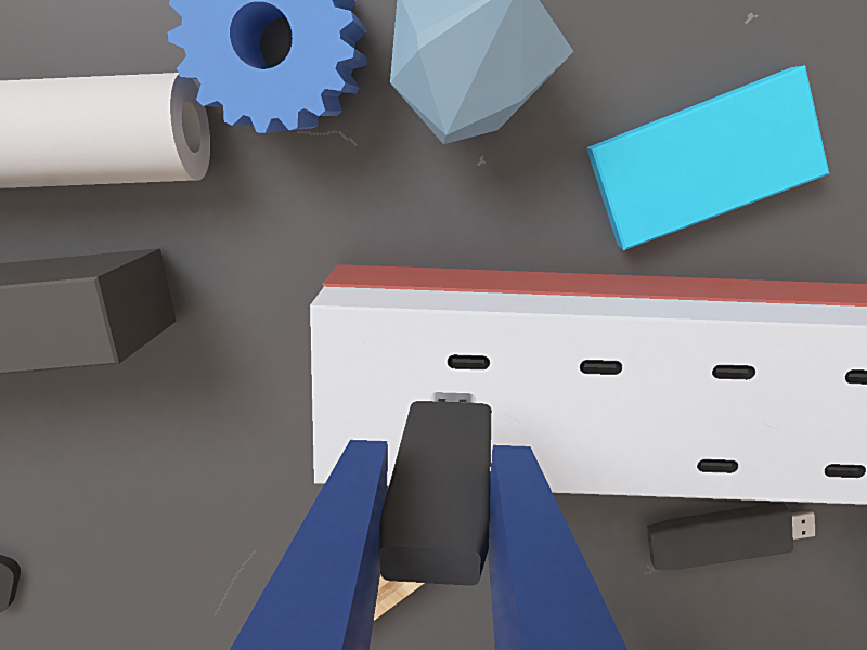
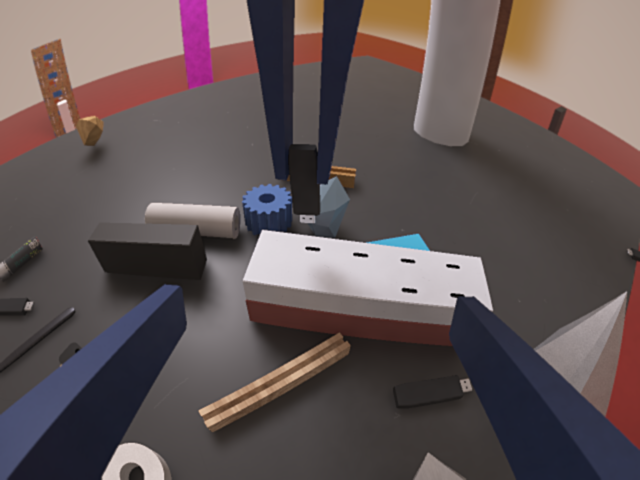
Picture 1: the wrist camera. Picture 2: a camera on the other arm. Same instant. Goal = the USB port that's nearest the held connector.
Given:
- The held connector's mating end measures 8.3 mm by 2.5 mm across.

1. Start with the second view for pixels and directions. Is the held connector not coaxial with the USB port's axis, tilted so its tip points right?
Yes

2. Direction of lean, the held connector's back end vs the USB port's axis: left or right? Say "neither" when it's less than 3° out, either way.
Left

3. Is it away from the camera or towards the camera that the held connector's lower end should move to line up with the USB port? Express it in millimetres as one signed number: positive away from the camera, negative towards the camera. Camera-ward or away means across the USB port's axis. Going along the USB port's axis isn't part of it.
-0.6

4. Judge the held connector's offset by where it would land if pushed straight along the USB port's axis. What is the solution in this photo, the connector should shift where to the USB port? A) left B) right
B

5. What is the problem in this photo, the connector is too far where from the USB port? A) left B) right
A

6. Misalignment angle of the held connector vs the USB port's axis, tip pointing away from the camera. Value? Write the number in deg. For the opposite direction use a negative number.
2

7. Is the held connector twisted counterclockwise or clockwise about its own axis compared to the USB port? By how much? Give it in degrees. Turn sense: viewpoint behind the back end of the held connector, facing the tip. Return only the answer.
1° counterclockwise

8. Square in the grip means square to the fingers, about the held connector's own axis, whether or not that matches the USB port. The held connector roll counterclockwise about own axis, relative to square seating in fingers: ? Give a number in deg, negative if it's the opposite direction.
2
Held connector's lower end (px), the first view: (453, 398)
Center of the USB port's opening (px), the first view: (468, 362)
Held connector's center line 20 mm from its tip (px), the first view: (445, 455)
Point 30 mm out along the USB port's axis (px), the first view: (472, 423)
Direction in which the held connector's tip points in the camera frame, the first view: [0.08, -0.34, 0.94]
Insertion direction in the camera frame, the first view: [0.01, -0.30, 0.95]
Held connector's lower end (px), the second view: (307, 221)
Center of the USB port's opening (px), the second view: (312, 248)
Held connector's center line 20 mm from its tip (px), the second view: (305, 192)
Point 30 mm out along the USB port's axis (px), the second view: (314, 207)
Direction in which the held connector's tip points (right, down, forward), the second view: [0.03, 0.69, 0.72]
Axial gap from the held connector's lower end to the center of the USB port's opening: 19.9 mm
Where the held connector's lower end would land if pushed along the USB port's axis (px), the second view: (307, 248)
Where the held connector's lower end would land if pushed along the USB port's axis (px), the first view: (453, 361)
